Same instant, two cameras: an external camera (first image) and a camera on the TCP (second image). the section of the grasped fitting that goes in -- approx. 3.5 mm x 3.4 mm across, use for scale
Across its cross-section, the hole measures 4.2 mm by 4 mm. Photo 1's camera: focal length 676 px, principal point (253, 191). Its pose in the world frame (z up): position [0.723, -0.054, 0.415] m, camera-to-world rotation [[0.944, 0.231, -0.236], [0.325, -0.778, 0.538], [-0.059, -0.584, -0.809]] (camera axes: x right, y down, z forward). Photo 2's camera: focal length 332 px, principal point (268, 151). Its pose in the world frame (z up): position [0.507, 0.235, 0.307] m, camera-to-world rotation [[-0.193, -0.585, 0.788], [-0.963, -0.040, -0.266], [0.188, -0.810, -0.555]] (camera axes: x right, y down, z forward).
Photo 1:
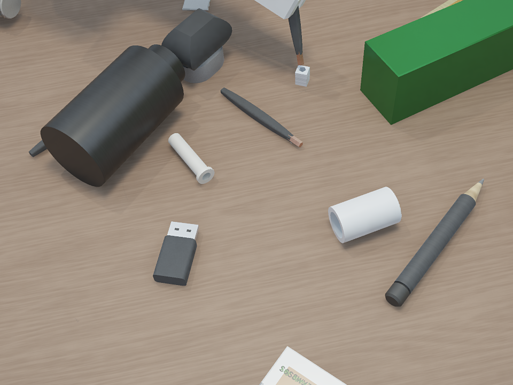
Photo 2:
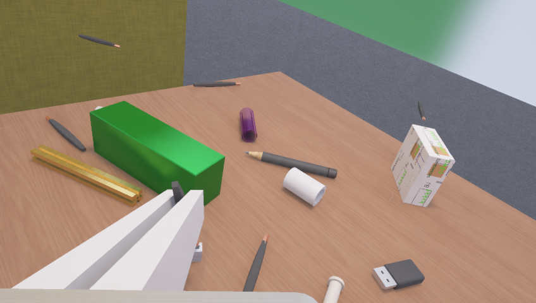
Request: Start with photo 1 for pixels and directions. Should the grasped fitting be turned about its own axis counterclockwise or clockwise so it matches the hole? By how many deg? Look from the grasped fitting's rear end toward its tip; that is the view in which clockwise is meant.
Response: Hard to tell from this view: probably between 21° clockwise and 19° counterclockwise. I'd look again from closer, or from another side.

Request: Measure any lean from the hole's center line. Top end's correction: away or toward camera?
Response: toward

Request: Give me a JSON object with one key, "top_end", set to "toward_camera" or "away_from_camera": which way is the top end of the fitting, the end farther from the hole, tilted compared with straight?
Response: {"top_end": "away_from_camera"}

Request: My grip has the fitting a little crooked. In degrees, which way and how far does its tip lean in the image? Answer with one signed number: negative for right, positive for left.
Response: -8°

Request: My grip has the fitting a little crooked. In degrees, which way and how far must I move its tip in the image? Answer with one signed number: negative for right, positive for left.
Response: 8°
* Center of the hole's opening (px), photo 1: (302, 69)
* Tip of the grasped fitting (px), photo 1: (301, 64)
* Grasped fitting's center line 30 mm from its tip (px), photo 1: (293, 15)
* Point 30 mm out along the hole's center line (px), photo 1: (302, 28)
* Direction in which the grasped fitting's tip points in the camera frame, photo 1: [0.18, 0.78, 0.60]
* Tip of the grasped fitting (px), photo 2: (196, 244)
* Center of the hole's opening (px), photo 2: (196, 246)
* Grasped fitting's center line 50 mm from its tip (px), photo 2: (180, 198)
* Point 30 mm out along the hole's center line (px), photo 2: (200, 211)
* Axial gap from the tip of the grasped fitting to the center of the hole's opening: 3.5 mm
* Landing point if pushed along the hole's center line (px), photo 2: (196, 248)
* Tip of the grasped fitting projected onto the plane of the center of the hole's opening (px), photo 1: (301, 68)
